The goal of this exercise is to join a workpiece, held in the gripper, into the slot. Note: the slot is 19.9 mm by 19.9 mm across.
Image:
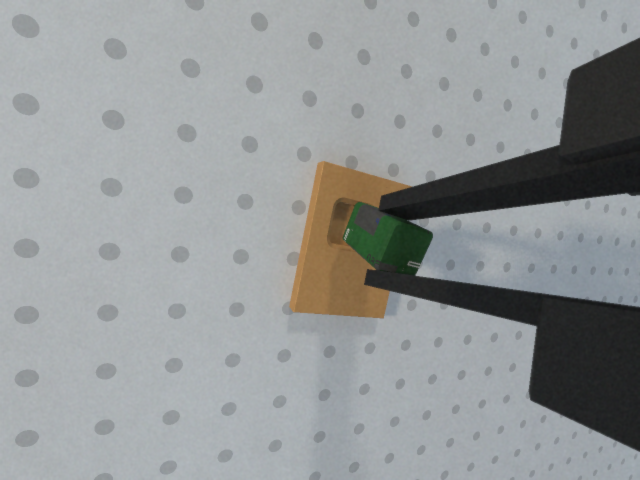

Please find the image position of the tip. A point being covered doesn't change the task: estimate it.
[365, 225]

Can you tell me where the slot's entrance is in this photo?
[353, 226]

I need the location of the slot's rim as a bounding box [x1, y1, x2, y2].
[329, 200, 375, 249]

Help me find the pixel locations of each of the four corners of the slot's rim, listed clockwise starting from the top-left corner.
[338, 200], [375, 209], [366, 249], [329, 243]

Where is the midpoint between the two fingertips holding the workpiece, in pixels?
[388, 243]

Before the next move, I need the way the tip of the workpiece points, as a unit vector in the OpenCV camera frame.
[-0.30, -0.34, 0.89]

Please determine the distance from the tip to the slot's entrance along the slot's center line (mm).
10.2

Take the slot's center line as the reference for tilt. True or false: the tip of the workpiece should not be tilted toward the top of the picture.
True

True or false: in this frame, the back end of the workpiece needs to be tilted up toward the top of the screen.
True

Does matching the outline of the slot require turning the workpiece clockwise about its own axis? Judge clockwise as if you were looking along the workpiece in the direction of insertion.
No

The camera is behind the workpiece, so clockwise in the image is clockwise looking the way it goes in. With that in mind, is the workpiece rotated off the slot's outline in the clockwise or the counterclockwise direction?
It's rotated off in the clockwise direction.

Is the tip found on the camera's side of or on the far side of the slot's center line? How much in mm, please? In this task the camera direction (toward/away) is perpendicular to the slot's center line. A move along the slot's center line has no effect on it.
0.6 mm to the far side

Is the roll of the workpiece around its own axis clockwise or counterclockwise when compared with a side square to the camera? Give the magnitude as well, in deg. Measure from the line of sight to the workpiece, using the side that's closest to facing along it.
14 degrees counterclockwise

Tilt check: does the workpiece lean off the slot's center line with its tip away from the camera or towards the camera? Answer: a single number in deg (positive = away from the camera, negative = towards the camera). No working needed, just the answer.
0
